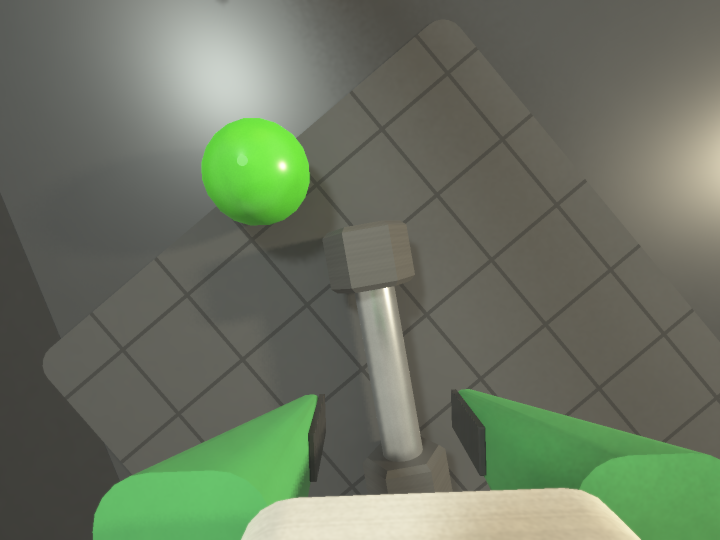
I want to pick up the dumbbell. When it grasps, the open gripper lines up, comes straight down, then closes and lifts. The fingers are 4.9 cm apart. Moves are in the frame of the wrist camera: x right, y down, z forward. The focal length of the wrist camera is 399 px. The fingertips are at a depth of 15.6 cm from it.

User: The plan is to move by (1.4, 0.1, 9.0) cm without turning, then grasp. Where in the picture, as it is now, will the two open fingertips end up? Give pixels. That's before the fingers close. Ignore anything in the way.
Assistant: (361, 361) and (440, 359)

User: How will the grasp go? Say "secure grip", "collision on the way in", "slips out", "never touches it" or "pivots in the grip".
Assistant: secure grip

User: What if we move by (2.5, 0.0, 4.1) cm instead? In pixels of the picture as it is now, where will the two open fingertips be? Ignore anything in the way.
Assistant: (384, 382) and (483, 378)

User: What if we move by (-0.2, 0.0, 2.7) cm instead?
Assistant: (327, 391) and (434, 387)

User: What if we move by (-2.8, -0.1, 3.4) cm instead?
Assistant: (273, 384) and (376, 381)

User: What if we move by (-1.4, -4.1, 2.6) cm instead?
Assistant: (299, 301) and (406, 298)

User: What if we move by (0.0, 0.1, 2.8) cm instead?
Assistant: (330, 393) and (437, 389)

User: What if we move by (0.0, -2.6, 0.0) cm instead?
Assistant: (325, 345) and (451, 340)

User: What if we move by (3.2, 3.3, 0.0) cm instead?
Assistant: (408, 497) and (534, 492)
